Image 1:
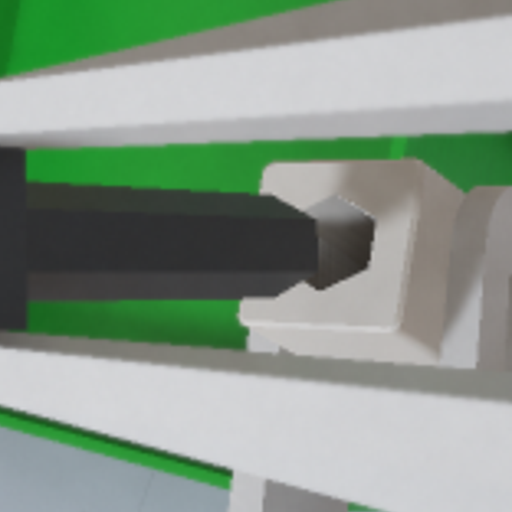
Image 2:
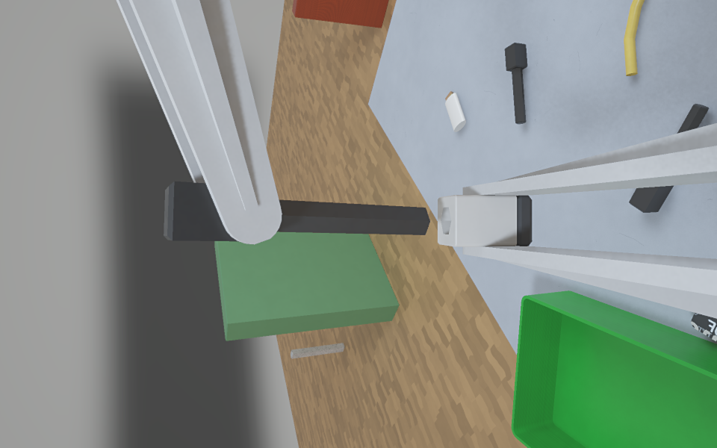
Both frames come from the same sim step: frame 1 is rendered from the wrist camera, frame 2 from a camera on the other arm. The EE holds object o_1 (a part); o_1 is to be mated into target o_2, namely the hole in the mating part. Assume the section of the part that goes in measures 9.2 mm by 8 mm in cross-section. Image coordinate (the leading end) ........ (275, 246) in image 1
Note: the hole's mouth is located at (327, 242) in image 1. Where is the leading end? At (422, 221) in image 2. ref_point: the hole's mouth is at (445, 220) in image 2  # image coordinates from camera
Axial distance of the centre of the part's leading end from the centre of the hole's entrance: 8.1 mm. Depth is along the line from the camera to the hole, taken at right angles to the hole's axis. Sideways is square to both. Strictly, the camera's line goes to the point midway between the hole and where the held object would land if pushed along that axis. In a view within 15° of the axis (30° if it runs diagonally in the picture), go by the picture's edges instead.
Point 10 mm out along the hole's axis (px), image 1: (273, 207)
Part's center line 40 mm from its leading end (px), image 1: (19, 241)
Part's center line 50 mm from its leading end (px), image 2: (253, 215)
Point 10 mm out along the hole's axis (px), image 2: (413, 220)
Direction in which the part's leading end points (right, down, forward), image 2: [0.90, 0.03, 0.43]
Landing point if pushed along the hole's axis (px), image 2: (449, 221)
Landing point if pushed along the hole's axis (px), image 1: (319, 274)
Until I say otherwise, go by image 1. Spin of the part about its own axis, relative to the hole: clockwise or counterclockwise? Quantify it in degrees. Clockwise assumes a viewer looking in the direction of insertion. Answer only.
Counterclockwise, 2°
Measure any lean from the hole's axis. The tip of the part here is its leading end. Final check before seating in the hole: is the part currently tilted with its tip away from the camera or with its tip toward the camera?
It is tilted with its tip 11° away from the camera.
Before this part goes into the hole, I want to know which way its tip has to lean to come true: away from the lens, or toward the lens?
Toward the lens
